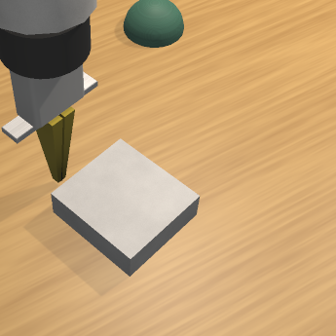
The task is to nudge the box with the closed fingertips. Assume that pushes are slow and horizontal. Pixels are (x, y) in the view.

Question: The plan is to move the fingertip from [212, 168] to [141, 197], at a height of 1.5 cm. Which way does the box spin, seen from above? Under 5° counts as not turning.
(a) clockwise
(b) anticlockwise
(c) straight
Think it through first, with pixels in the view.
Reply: In the view, it goes mostly left.
The center of mass is at [124, 204].
The push's line passes through the center of mass.
Pushing left, through the center of mass, slides it with almost no turn.
Answer: c
